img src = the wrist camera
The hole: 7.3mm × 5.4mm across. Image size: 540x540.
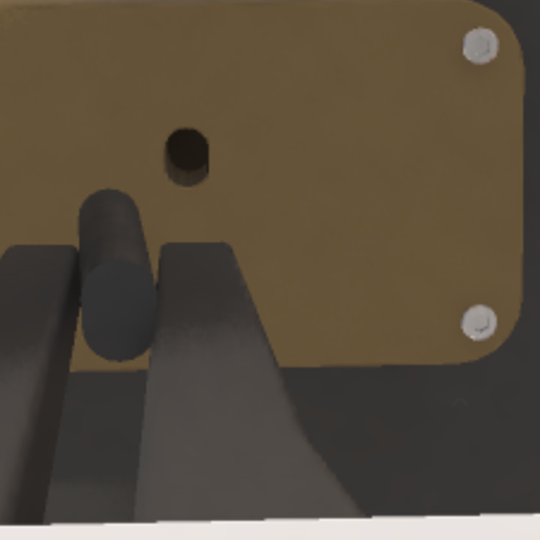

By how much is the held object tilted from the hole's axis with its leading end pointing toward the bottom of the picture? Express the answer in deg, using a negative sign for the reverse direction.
0
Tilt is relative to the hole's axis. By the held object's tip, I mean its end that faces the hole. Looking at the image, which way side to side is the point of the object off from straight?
Left
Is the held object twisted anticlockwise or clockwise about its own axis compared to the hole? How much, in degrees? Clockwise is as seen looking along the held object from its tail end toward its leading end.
0°
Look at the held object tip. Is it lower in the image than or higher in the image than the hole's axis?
higher
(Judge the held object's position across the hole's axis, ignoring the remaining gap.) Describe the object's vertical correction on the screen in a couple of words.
Move it down
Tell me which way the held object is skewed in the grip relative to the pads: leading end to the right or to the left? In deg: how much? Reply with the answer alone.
4° left
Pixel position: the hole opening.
[186, 157]
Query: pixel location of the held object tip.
[109, 230]
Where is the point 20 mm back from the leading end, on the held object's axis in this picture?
[115, 276]
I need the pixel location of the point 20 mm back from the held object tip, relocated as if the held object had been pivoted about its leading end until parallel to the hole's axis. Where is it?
[94, 276]
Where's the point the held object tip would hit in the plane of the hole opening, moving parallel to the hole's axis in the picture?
[143, 128]
